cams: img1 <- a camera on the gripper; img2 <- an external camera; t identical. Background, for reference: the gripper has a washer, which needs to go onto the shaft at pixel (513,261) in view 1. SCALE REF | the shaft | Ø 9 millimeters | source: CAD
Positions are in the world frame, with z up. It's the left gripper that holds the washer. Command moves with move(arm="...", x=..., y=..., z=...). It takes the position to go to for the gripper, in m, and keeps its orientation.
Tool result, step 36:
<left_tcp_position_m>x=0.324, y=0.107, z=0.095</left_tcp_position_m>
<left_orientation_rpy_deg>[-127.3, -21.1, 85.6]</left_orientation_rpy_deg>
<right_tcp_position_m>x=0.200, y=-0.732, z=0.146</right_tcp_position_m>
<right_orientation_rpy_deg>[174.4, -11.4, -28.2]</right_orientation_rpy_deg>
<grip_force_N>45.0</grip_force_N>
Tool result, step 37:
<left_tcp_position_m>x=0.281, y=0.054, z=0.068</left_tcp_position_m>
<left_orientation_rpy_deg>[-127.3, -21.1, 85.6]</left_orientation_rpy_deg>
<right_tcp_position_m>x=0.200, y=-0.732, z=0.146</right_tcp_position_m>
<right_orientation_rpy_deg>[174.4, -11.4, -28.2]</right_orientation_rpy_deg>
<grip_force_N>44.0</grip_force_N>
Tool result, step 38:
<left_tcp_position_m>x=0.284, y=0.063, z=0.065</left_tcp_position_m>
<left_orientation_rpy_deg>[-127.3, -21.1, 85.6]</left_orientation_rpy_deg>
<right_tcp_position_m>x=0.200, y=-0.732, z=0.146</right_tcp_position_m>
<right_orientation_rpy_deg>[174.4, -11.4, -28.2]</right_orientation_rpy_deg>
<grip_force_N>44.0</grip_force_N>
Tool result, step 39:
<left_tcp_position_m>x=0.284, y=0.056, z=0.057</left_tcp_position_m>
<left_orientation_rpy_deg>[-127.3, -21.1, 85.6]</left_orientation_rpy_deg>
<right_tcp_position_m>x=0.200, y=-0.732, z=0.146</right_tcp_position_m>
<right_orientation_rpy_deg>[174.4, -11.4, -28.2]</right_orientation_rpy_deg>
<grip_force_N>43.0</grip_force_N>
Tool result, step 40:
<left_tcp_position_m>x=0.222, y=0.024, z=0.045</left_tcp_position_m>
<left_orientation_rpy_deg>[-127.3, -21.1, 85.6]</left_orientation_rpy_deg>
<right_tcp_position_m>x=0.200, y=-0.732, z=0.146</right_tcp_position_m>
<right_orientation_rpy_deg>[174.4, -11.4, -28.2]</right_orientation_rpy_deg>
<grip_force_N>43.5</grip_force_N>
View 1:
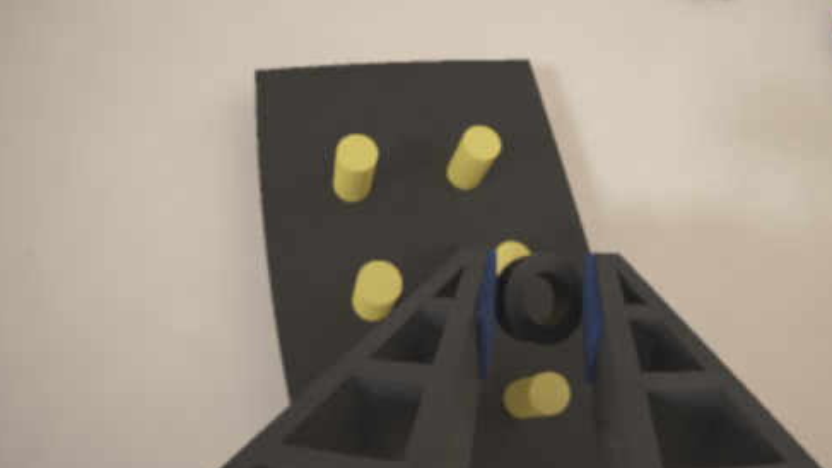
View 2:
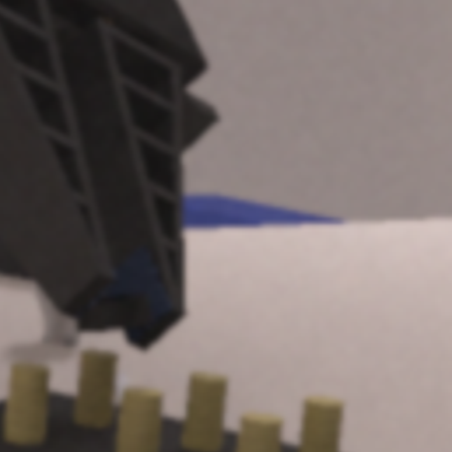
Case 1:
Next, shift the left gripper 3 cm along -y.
move(arm="left", x=0.222, y=-0.006, z=0.045)
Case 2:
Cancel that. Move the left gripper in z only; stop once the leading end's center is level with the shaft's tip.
move(arm="left", x=0.222, y=0.024, z=0.033)
